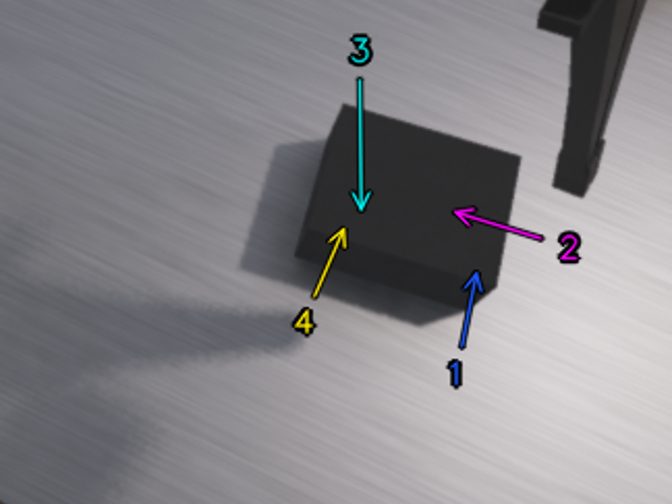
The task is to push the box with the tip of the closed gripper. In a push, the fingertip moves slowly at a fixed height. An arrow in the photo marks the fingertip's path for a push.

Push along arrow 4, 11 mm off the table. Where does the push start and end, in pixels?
From (314, 296) to (343, 229)

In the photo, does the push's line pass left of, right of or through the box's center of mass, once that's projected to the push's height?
Left of it

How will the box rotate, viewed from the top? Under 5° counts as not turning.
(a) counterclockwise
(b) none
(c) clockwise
c
